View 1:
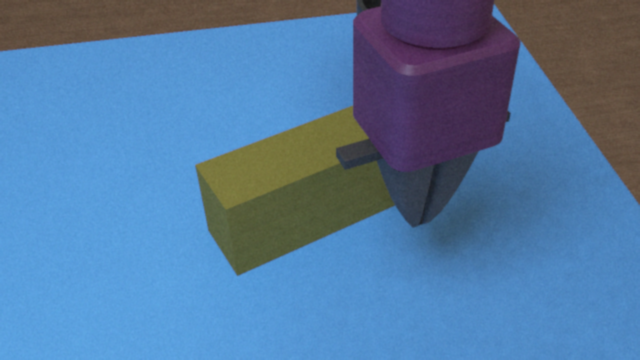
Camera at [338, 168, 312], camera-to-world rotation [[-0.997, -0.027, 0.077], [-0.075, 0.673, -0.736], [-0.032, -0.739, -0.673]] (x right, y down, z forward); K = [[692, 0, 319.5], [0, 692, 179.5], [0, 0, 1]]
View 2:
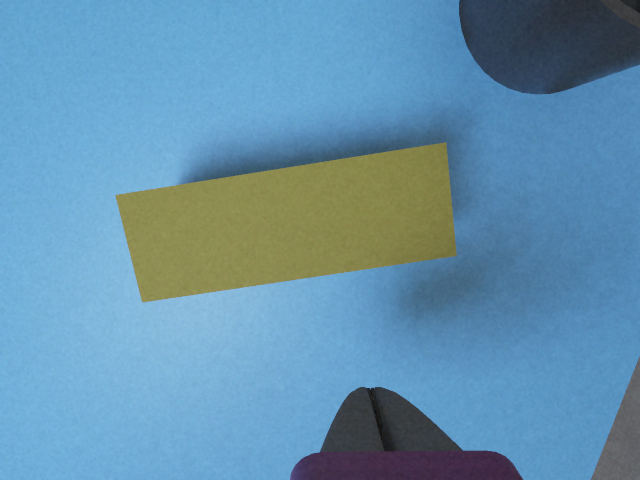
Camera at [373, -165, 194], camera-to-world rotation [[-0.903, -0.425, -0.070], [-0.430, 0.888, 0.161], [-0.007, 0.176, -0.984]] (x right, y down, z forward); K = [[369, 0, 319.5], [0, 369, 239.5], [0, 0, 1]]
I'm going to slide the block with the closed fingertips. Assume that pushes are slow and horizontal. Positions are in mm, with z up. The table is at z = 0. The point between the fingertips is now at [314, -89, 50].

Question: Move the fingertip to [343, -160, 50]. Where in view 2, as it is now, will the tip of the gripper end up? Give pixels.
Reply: [384, 217]

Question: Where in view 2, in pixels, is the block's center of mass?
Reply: [293, 217]

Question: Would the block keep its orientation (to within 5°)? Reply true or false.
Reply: false

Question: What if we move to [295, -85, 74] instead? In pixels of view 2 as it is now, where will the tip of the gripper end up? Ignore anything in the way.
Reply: [419, 463]

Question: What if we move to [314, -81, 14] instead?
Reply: [353, 367]

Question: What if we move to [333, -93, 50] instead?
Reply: [333, 371]

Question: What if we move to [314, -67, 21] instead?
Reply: [342, 398]

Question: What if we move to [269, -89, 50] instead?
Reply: [462, 436]
